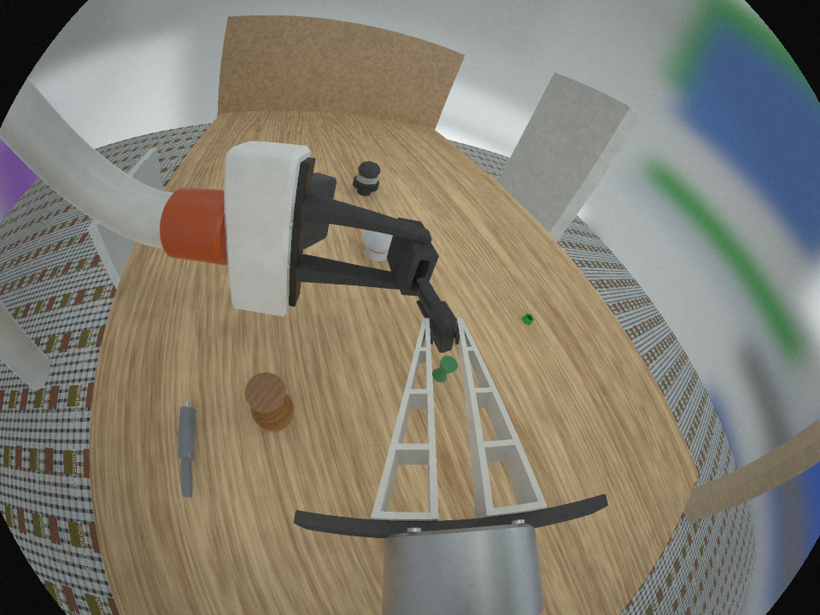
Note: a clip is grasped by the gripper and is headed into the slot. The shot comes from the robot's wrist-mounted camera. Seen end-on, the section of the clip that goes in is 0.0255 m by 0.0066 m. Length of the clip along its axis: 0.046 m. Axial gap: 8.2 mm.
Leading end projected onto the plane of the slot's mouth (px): x=418, y=283
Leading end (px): x=421, y=290
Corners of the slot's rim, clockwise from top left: x=420, y=259, x=431, y=261, x=419, y=291, x=409, y=290
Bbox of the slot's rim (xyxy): [409, 259, 431, 291]
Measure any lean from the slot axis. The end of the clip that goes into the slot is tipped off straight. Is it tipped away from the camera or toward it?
toward
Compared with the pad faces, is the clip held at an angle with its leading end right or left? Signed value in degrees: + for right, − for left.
-20.2
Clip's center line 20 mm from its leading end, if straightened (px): x=428, y=308
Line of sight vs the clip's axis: 45.0°
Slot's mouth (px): x=419, y=276
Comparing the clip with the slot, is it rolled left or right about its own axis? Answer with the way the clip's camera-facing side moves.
Left
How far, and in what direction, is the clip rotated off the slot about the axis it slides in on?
17.0 degrees counterclockwise
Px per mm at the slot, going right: 1.4
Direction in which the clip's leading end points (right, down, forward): [-0.34, -0.68, 0.65]
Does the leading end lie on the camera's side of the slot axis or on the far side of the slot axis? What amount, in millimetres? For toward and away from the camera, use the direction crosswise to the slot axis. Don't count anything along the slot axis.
5.9 mm to the far side
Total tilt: 6.4°
